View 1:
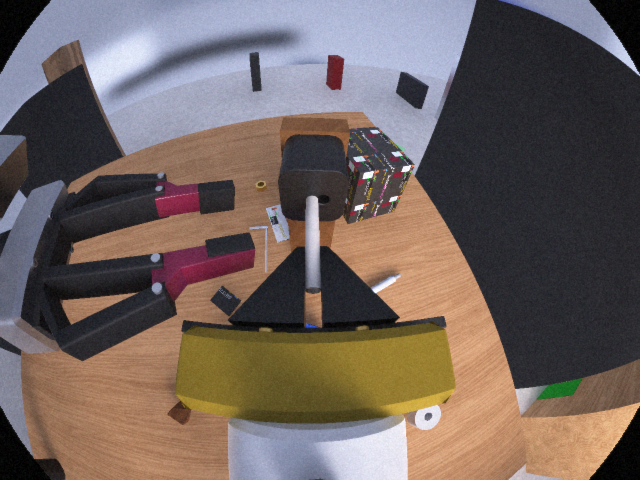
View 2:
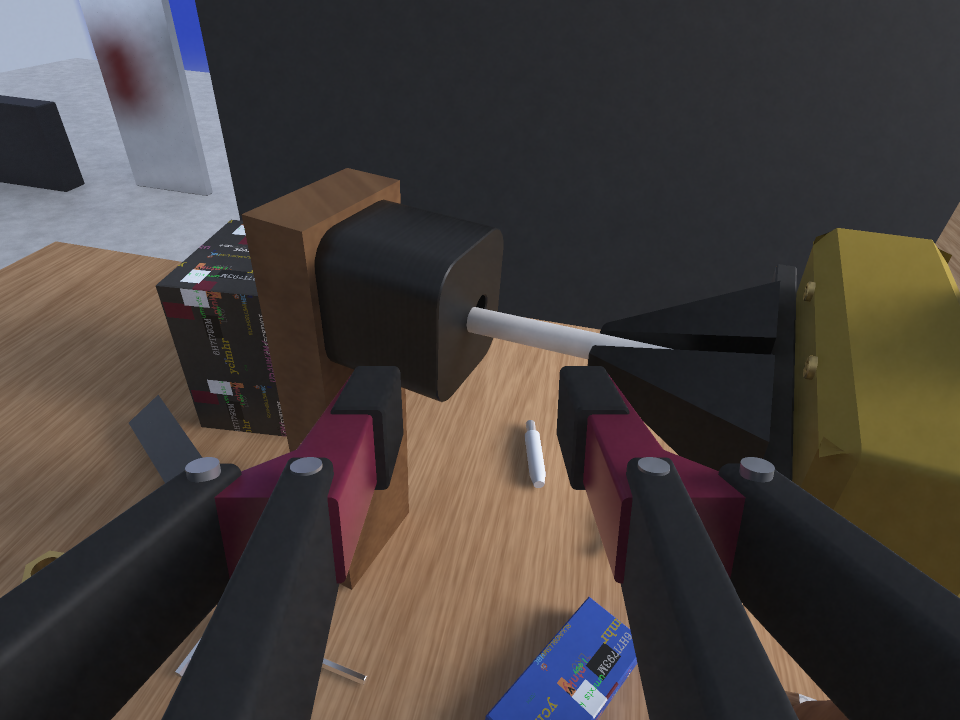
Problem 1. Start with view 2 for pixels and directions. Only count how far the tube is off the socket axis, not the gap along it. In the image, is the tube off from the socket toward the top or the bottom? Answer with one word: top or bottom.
bottom

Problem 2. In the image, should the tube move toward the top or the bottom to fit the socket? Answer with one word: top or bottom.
top

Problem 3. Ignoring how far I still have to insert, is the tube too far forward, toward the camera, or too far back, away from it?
It's too far forward.

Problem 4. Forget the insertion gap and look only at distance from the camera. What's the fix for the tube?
Move it away from the camera.

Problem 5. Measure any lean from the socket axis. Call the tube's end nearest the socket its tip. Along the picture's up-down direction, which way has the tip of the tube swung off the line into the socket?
Downward

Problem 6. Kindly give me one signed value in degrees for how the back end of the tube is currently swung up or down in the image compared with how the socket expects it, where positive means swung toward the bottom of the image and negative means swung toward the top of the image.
-4.5°

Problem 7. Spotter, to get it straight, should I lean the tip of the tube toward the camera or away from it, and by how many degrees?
Toward the camera, 1.7°
